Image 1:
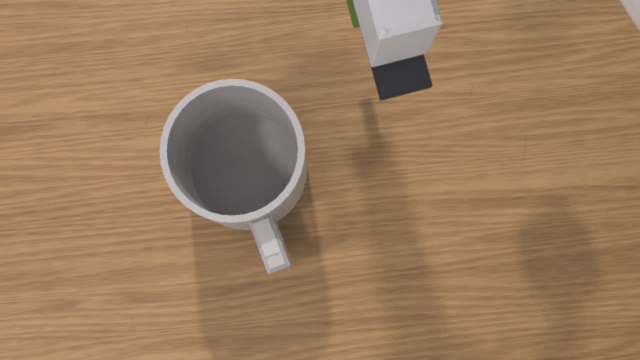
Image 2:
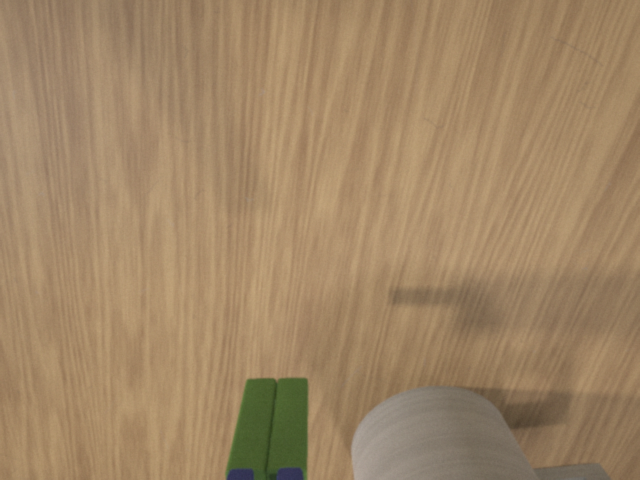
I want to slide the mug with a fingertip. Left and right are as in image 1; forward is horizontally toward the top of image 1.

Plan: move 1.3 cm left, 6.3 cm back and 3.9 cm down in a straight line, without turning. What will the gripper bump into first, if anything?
Nothing
